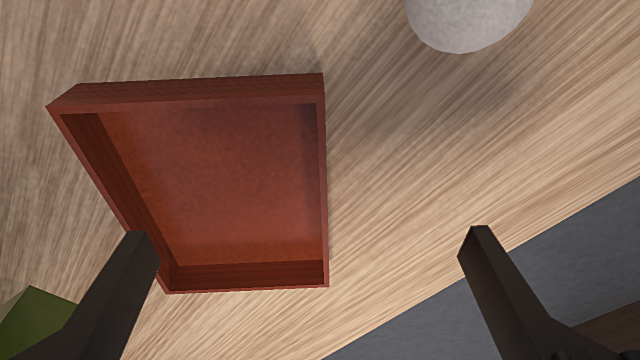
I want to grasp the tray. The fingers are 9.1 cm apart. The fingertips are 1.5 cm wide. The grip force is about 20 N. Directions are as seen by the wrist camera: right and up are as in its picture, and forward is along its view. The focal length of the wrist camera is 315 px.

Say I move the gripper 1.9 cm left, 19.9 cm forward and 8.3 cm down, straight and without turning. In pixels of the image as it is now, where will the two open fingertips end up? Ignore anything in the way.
(247, 291) and (345, 289)

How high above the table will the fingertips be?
-0.4 cm

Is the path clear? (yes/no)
no
